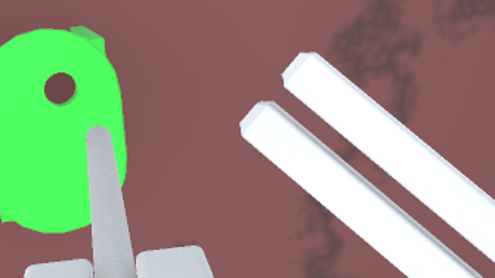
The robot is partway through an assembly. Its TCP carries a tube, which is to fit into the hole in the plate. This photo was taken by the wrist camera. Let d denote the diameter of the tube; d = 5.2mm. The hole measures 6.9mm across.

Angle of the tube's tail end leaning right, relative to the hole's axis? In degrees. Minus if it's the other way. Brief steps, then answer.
Tip at (98, 138)
50 mm back along its center line: (107, 210)
If it were straight, that would be at (155, 205)
The difference has a component of 47.1 px left
At about 6.41 px/mm, that's 47.1 / 6.41 = 7.3 mm
Its tail end leans asin(7.3 / 50) = 8° that way, so its tip points right
Answer: -8

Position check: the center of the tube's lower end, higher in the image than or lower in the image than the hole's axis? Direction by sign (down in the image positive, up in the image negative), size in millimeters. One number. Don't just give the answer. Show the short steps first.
Tip at (98, 138), hole at (60, 89)
Gap along the axis ≈ 5.4 mm
Pushed straight in, it lands at (94, 133)
Its miss has a component of 44.7 px down in the image
Scale that way ≈ 4.82 px/mm
Offset = 44.7 / 4.82 = 9.3 mm
Answer: 9.3

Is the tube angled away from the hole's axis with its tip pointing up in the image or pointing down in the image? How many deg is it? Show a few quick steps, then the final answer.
Tip at (98, 138)
50 mm back along its center line: (107, 210)
If it were straight, that would be at (155, 205)
The difference has a component of 3.7 px down in the image
At about 6.28 px/mm, that's 3.7 / 6.28 = 0.6 mm
Its tail end leans asin(0.6 / 50) = 1° that way, so its tip points up in the image
Answer: Up, 1°
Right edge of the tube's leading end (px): (111, 138)
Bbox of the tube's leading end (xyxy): [85, 125, 111, 151]
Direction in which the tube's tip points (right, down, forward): [0.00, -0.30, 0.95]
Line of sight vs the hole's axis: 12°
